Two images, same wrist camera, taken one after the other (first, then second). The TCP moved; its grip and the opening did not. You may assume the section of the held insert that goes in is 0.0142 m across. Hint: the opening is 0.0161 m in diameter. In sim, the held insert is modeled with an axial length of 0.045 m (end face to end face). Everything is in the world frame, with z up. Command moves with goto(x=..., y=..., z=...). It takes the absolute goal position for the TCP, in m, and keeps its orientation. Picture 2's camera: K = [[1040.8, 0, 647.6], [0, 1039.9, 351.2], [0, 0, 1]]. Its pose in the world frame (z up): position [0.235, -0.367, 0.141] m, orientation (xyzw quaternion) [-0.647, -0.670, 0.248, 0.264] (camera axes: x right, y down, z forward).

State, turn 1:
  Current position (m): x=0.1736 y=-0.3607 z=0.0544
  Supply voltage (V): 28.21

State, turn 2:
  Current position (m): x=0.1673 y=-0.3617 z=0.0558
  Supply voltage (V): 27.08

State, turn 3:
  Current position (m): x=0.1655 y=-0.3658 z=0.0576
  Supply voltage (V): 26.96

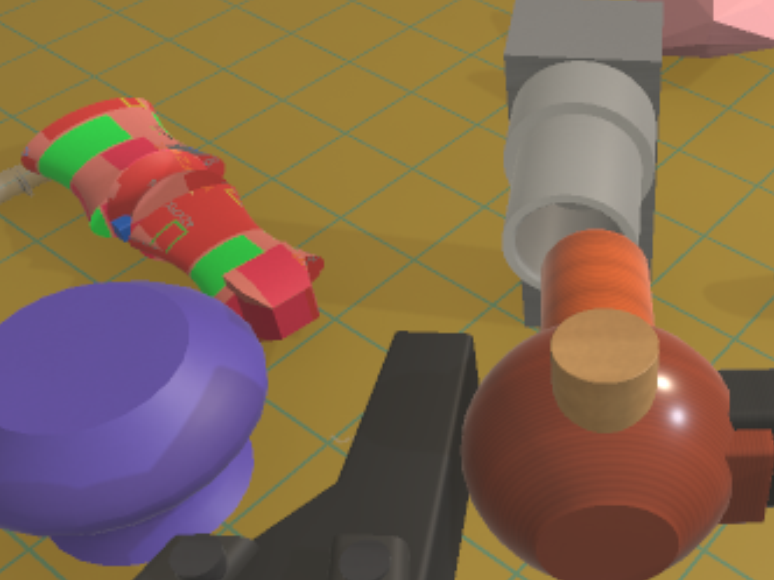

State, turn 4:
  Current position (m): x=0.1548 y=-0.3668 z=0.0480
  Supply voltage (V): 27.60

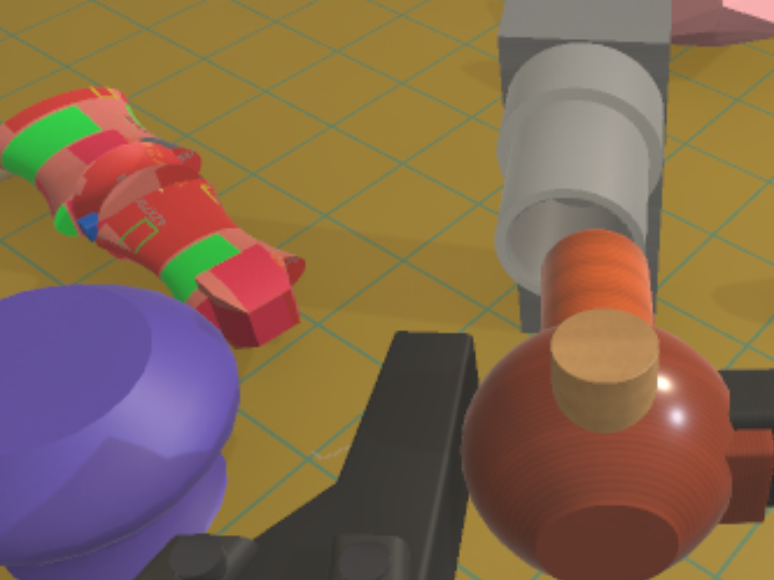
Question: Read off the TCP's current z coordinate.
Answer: 0.0480
